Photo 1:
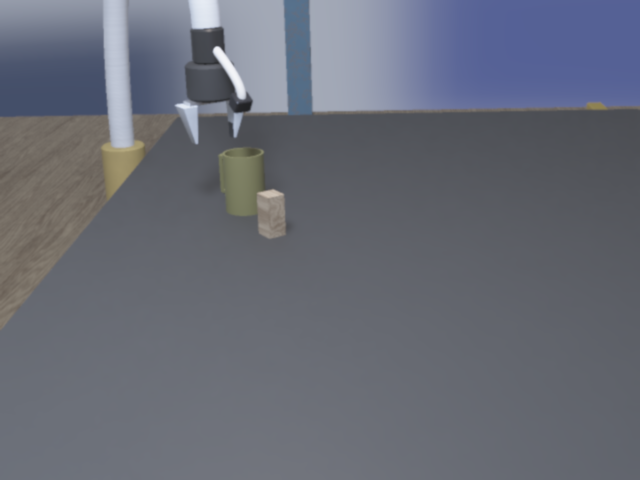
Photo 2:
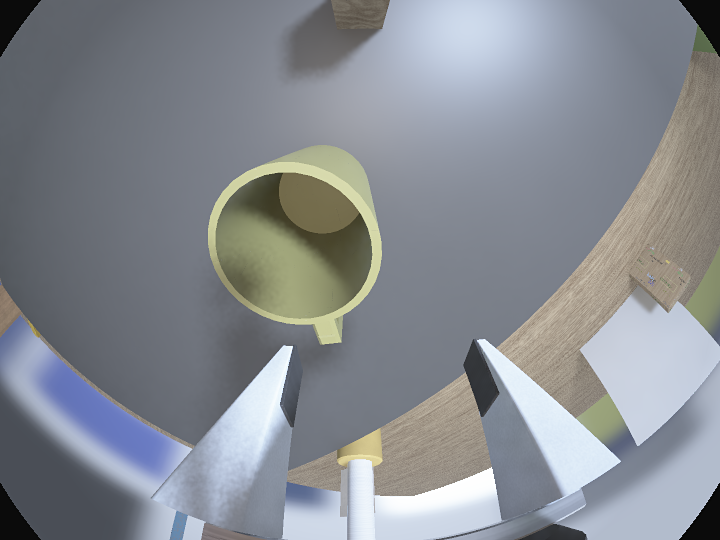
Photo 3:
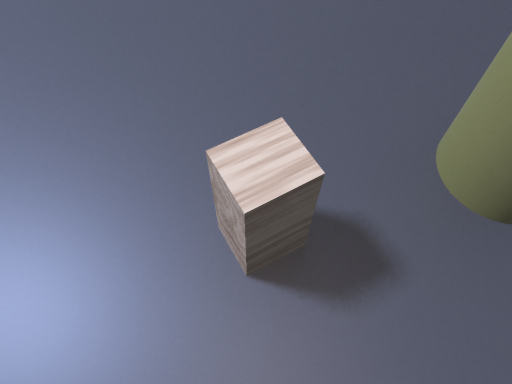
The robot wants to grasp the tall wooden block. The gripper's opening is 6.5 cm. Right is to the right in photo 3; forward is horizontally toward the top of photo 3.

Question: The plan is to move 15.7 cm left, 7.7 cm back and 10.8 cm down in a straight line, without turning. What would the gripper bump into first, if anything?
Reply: The mug
